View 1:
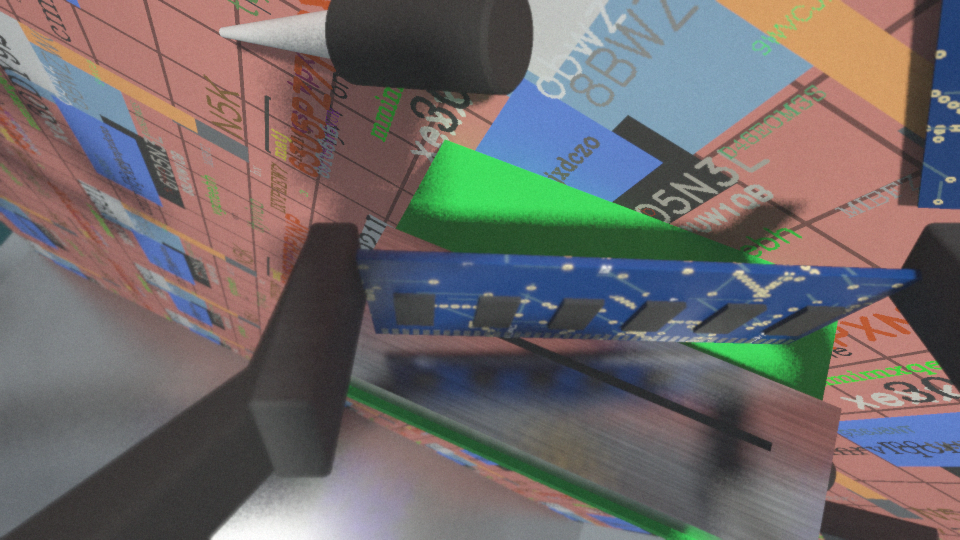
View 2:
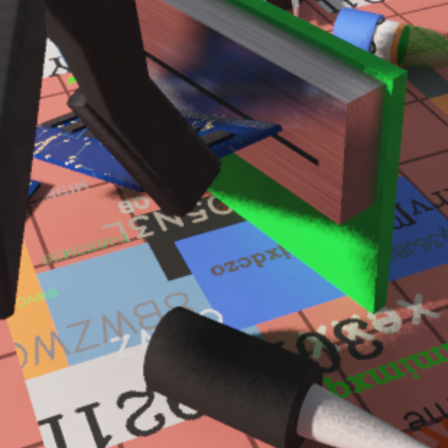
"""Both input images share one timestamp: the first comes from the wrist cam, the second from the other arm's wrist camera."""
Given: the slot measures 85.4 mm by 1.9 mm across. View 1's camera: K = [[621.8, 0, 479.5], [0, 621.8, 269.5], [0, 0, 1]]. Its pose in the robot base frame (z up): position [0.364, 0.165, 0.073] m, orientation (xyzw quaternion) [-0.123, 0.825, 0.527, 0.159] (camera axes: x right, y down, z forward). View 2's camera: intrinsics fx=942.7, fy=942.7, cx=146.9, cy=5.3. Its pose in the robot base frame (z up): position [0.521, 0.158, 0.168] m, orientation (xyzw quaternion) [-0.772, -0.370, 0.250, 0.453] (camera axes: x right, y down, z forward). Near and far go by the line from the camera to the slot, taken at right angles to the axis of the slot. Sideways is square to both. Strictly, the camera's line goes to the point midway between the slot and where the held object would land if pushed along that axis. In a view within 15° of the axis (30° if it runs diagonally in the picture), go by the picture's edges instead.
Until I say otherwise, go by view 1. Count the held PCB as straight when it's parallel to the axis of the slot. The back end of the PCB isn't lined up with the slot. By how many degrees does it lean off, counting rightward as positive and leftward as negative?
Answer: +4°
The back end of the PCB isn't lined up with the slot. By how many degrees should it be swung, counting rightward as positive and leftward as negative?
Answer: -4°
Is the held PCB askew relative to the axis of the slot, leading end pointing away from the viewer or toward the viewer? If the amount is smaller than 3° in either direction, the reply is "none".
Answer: none
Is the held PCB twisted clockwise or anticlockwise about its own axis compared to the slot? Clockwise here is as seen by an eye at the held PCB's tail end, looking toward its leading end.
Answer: Anticlockwise
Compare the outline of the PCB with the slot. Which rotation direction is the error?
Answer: Counterclockwise
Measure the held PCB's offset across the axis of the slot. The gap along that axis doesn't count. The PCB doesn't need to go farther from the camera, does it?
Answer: No, it doesn't.
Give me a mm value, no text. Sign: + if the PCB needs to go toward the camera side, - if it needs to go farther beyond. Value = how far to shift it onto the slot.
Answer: 4.7
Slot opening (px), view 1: [571, 364]
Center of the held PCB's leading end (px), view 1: [586, 335]
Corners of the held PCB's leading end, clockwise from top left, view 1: [386, 326], [776, 337], [777, 344], [385, 334]
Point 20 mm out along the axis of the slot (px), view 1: [590, 333]
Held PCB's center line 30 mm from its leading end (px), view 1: [632, 284]
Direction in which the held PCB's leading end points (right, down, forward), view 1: [-0.08, 0.37, 0.92]
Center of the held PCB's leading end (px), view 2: [183, 111]
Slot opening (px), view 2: [201, 89]
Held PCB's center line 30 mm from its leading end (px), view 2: [86, 151]
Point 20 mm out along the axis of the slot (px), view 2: [141, 117]
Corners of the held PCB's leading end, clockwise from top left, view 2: [112, 98], [276, 123], [277, 129], [114, 103]
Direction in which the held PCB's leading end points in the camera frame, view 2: [0.83, -0.27, 0.48]
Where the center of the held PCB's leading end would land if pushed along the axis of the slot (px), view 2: [201, 103]
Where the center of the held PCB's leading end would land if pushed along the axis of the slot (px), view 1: [580, 344]
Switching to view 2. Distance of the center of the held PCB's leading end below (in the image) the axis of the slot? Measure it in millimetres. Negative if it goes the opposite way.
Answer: 3.4
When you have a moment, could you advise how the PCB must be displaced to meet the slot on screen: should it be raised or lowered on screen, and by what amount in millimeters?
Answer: Raised, 3.4 mm
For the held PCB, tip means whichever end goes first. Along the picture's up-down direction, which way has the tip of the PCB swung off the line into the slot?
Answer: Downward
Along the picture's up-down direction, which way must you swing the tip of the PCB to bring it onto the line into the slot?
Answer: Upward
